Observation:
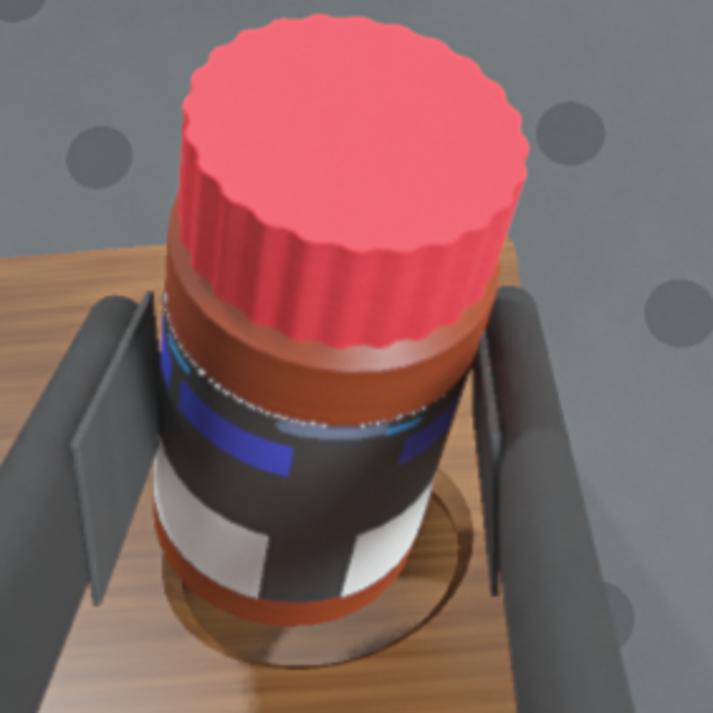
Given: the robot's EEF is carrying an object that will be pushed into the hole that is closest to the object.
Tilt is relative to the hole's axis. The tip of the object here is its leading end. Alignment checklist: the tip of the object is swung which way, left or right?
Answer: left
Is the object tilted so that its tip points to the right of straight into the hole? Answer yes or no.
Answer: no
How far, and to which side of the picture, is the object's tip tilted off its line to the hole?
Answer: 13° to the left
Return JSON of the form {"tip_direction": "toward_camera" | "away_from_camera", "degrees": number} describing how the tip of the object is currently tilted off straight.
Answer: {"tip_direction": "away_from_camera", "degrees": 14}
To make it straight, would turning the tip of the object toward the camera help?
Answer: Yes
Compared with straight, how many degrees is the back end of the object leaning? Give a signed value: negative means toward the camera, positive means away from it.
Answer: -14°
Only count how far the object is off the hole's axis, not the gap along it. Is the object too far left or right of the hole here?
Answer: left
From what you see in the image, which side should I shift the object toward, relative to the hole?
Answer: The right
